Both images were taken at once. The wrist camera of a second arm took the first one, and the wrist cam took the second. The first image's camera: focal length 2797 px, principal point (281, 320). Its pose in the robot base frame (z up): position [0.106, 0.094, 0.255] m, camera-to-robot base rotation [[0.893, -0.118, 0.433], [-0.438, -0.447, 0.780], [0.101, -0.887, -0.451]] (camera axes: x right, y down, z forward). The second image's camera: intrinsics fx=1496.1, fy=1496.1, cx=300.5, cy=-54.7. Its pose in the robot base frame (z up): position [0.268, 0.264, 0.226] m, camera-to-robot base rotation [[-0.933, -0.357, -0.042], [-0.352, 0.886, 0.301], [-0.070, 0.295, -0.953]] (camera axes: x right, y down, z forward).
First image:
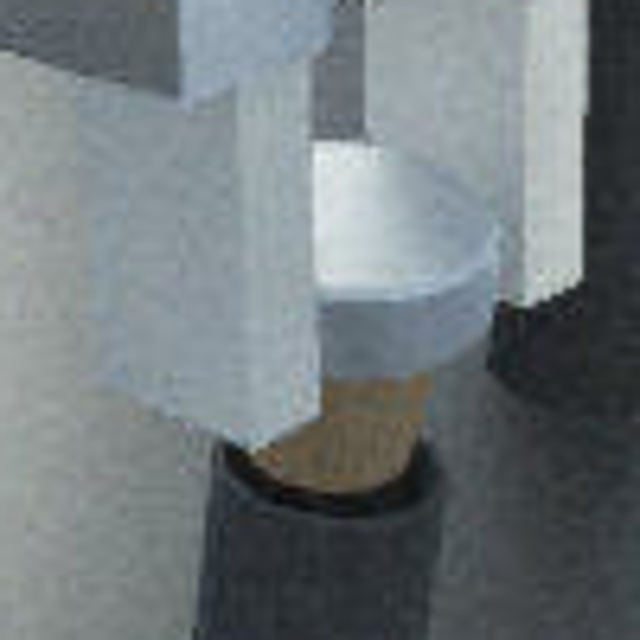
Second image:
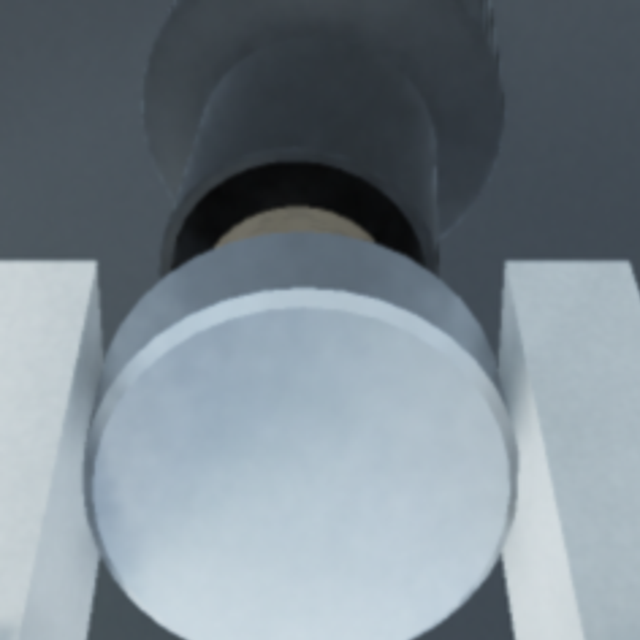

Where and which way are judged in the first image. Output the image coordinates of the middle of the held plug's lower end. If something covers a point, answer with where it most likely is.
(327, 443)

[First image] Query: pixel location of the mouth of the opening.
(332, 461)

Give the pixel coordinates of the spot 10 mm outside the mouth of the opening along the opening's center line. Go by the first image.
(341, 385)

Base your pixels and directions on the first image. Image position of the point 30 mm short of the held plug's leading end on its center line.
(345, 218)

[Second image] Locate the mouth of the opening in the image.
(298, 277)

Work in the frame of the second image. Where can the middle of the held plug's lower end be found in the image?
(296, 296)

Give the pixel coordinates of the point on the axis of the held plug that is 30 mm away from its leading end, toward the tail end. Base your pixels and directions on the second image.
(301, 487)

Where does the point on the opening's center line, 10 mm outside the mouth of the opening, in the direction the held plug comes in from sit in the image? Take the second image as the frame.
(290, 332)

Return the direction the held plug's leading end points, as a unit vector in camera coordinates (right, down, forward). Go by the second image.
[-0.02, -0.28, 0.96]

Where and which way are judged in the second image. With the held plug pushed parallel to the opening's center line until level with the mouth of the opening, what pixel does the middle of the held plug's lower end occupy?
(297, 287)

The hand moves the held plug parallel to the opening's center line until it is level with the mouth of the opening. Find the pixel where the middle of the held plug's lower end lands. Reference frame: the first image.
(326, 457)

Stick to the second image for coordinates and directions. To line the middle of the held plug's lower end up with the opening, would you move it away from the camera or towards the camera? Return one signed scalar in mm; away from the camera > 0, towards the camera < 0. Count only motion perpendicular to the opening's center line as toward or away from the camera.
-1

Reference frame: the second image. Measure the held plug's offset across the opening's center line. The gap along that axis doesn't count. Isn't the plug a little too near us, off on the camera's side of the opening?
No

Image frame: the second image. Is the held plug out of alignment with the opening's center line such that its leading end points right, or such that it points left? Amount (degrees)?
left, 5°

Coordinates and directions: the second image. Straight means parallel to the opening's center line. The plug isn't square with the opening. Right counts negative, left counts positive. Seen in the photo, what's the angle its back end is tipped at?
-5°

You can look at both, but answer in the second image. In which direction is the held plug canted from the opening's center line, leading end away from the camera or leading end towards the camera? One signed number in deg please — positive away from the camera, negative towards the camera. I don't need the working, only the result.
2

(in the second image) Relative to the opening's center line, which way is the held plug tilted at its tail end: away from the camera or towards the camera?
towards

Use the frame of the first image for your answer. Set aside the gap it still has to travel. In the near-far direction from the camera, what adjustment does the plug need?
Move it nearer the camera.

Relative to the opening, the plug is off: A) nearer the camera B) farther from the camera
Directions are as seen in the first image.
B
